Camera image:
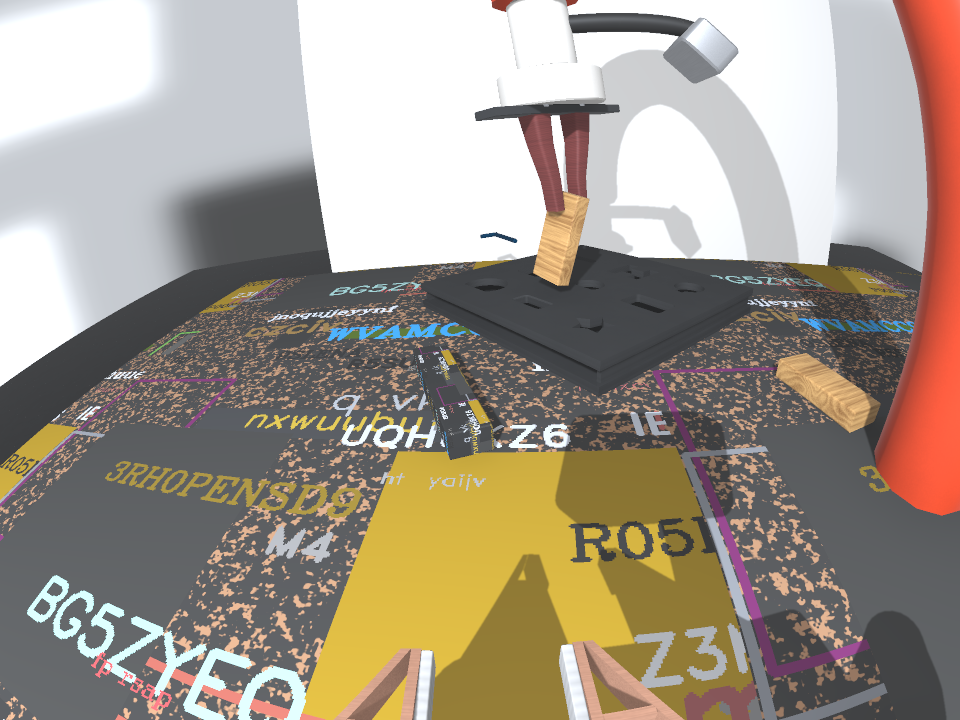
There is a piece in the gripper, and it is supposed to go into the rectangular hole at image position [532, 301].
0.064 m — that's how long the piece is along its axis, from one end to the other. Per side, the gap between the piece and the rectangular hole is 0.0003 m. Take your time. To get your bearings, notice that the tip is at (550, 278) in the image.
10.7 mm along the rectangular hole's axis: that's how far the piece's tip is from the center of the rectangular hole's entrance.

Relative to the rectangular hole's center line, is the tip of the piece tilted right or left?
left

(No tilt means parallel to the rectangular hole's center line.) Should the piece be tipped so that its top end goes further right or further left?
left

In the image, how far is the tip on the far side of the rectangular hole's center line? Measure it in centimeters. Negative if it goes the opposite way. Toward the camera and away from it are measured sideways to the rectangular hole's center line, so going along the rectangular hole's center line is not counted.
1.9

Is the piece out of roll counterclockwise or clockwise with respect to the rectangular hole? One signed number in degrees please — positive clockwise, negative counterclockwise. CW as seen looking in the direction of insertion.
0
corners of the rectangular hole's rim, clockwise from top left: (512, 298), (526, 294), (552, 304), (538, 308)
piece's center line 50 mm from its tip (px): (566, 212)
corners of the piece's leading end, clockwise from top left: (532, 272), (544, 272), (569, 285), (557, 285)
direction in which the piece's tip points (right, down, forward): [-0.17, 0.87, 0.46]
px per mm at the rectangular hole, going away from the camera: 0.5
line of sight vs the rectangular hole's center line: 71 degrees
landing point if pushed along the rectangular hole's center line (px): (550, 292)
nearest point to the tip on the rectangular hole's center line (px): (531, 286)
